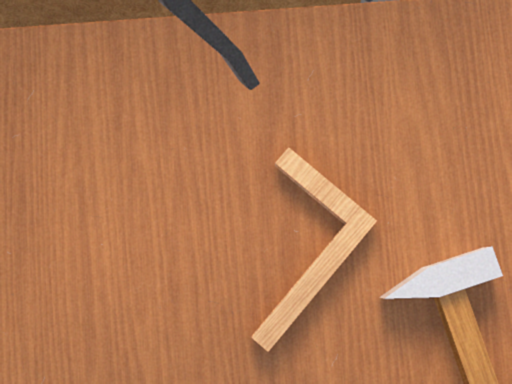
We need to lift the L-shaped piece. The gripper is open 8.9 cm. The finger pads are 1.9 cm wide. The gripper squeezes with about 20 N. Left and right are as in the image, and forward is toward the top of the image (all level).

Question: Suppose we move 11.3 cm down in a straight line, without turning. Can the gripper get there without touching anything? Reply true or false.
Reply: true
